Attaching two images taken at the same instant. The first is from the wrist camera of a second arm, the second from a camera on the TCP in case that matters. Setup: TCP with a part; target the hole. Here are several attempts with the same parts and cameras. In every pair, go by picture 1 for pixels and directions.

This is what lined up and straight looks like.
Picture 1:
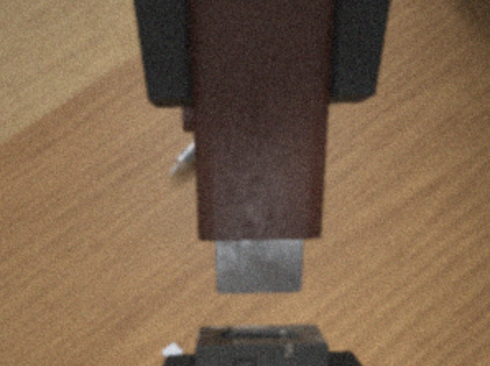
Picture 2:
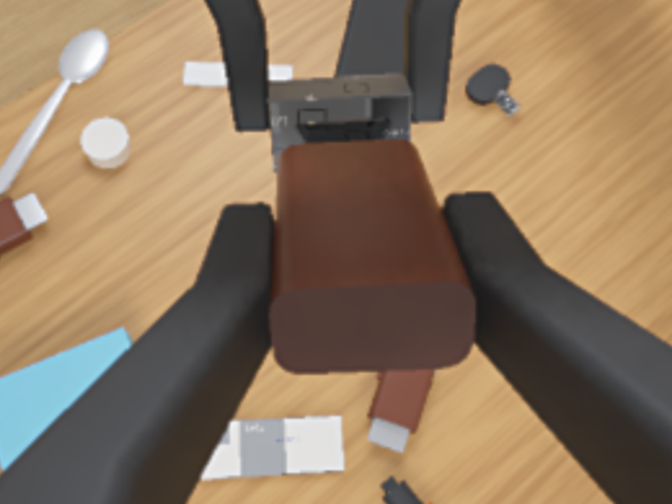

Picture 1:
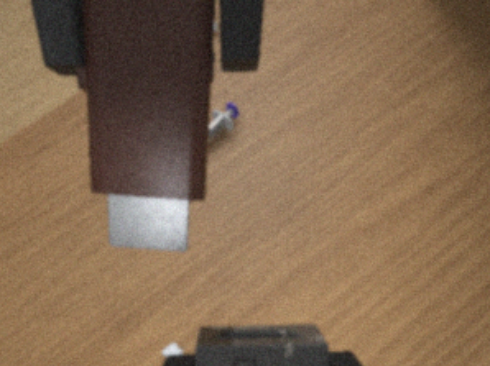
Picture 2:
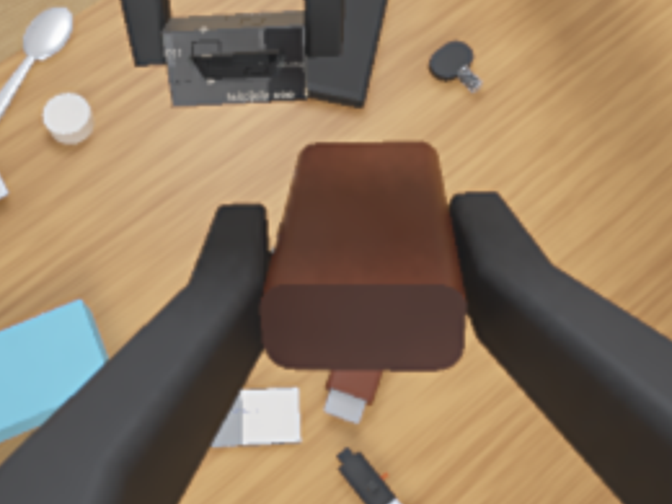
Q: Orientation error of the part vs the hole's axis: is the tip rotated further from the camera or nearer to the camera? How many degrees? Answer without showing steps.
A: 1 degree further
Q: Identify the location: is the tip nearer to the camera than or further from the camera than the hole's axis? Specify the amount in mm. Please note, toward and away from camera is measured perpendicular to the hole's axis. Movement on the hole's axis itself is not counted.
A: 15.7 mm further

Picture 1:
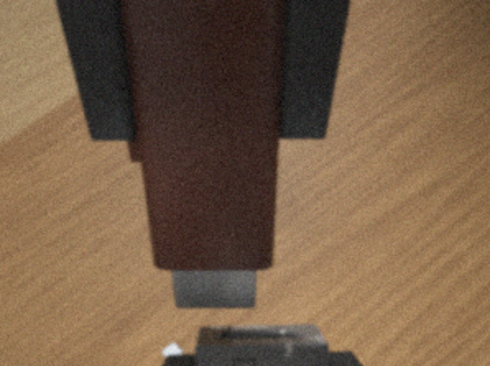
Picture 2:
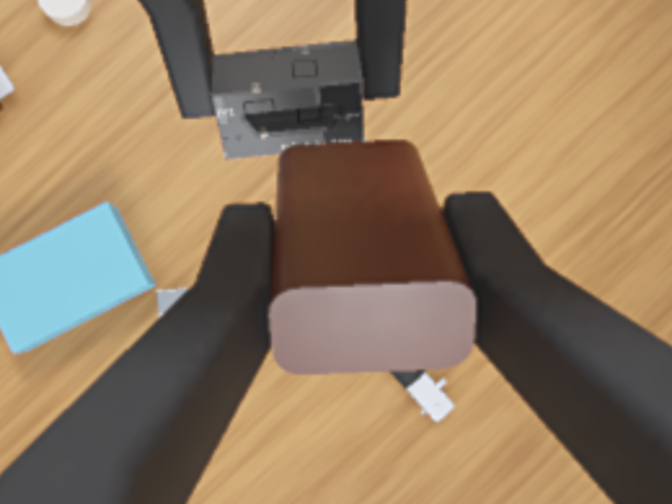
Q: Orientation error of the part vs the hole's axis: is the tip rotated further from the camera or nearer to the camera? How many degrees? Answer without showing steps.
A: 17 degrees further
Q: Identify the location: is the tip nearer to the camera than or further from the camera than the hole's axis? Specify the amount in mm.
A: 4.0 mm further
